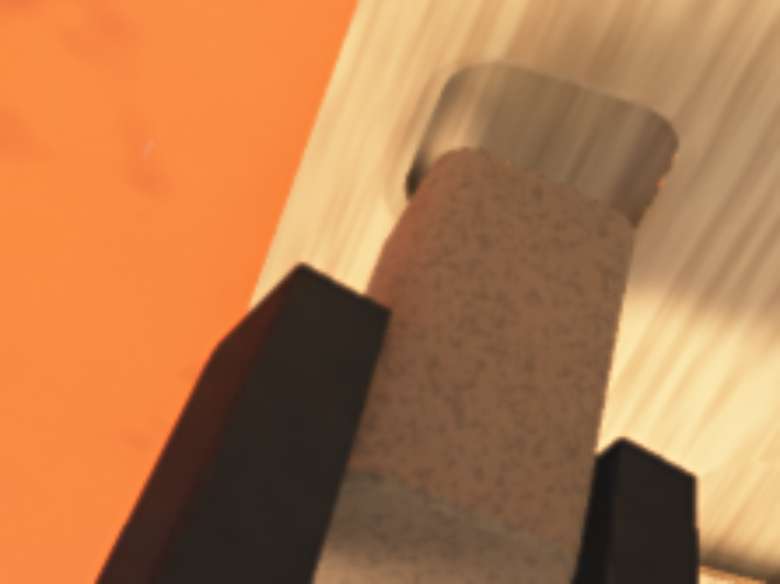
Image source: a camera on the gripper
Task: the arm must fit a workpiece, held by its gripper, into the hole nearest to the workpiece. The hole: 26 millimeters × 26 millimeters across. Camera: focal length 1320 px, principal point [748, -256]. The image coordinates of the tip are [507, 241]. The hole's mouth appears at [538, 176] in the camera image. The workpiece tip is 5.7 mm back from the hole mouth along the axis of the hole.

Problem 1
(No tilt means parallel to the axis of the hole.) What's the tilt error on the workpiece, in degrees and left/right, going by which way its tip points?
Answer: 3° right

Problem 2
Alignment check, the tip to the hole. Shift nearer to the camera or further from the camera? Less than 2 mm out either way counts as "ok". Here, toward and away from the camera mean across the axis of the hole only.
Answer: nearer

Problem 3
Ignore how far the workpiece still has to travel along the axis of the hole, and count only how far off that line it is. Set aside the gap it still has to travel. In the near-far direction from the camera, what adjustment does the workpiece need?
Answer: Move it nearer the camera.

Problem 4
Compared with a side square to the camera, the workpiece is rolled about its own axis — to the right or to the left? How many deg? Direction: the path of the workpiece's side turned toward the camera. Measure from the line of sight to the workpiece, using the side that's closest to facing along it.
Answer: 13° right

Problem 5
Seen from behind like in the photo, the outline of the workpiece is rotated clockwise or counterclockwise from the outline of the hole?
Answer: clockwise

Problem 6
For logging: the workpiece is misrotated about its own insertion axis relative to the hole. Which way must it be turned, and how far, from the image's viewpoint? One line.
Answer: counterclockwise 6 degrees

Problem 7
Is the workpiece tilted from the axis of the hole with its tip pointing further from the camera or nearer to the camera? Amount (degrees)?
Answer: 0°

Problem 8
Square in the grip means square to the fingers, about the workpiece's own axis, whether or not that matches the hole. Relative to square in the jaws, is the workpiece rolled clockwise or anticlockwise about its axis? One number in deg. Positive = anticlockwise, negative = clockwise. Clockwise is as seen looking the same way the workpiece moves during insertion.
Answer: +12

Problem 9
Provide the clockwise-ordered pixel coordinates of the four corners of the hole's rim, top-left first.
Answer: [457, 54], [695, 130], [610, 284], [388, 219]

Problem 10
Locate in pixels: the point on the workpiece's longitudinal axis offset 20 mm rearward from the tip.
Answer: [457, 415]

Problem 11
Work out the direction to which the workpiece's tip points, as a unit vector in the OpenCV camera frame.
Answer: [0.07, -0.47, 0.88]

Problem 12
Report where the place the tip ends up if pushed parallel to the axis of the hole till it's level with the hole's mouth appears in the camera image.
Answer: [516, 198]
